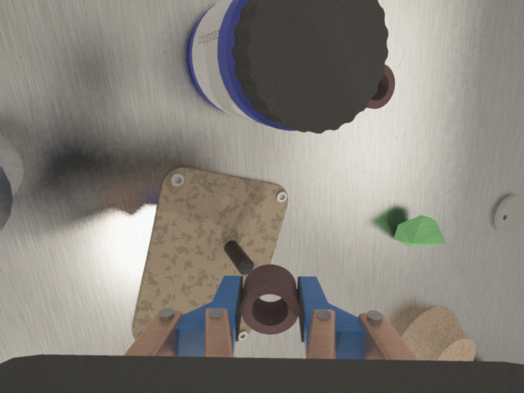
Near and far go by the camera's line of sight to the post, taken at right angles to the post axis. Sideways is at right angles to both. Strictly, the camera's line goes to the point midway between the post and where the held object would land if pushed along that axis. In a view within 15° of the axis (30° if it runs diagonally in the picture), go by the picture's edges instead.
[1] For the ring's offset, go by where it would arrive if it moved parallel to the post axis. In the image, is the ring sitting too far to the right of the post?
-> Yes
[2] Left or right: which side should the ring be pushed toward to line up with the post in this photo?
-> left
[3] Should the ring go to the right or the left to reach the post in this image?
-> The left
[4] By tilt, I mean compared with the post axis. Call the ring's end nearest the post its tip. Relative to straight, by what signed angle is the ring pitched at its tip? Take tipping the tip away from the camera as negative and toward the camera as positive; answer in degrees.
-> -14°
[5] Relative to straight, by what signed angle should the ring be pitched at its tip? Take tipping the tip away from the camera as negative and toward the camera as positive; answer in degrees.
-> +14°
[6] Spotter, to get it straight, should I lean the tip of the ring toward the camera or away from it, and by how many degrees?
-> Toward the camera, 14°
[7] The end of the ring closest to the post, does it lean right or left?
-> It leans right.
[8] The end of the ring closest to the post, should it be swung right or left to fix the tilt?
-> It should be swung left.
